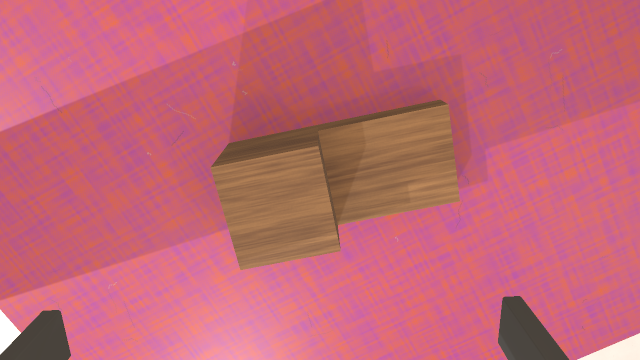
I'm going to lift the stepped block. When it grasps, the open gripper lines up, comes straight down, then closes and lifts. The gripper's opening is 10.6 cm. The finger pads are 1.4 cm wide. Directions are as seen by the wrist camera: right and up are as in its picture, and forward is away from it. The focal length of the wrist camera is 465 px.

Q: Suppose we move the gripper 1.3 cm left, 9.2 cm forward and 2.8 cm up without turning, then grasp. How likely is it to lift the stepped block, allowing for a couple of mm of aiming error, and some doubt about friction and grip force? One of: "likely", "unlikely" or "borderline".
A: likely

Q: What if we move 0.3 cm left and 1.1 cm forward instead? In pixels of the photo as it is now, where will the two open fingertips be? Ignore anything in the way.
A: [76, 319] and [471, 307]

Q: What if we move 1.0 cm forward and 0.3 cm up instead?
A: [86, 311] and [485, 299]

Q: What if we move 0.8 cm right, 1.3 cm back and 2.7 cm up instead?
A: [69, 230] and [557, 216]

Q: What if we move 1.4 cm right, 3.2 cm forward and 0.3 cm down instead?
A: [167, 309] and [504, 299]

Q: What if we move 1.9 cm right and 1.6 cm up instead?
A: [142, 269] and [575, 255]

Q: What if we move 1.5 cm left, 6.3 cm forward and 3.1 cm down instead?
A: [117, 359] and [395, 350]
